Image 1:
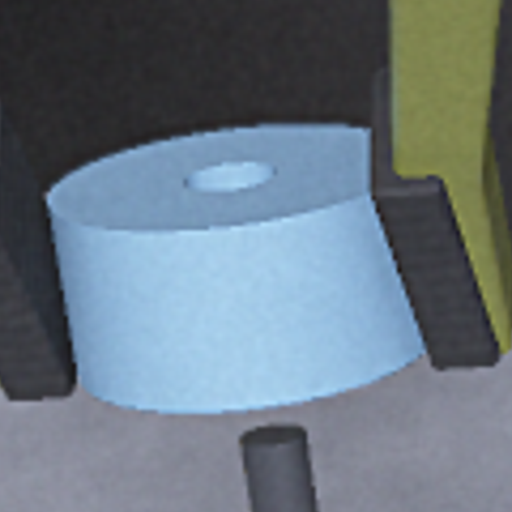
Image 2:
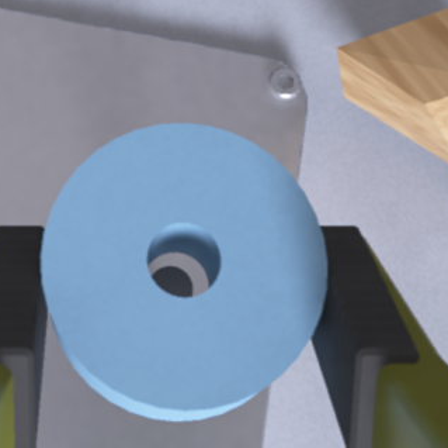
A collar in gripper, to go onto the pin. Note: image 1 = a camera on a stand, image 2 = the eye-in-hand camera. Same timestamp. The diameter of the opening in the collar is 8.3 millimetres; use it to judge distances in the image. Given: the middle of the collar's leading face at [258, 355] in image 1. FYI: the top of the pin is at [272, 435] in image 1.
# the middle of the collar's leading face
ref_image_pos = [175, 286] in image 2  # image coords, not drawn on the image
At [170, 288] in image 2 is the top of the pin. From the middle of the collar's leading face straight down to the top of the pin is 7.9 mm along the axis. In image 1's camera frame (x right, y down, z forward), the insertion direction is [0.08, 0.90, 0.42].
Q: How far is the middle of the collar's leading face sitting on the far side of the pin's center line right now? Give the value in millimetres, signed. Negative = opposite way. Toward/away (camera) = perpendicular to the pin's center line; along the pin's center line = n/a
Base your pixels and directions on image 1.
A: -1.0
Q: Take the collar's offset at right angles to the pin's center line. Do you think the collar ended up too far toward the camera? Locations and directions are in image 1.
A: Yes
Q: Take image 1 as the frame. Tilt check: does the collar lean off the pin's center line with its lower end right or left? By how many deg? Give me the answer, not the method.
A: 0 degrees
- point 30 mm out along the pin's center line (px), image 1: [220, 109]
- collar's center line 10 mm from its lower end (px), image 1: [241, 246]
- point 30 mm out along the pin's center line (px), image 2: [186, 239]
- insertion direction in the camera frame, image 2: [0.00, 0.39, 0.92]
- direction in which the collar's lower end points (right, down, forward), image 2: [0.00, 0.39, 0.92]
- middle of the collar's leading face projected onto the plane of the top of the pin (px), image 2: [171, 296]
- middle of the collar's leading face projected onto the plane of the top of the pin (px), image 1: [272, 438]
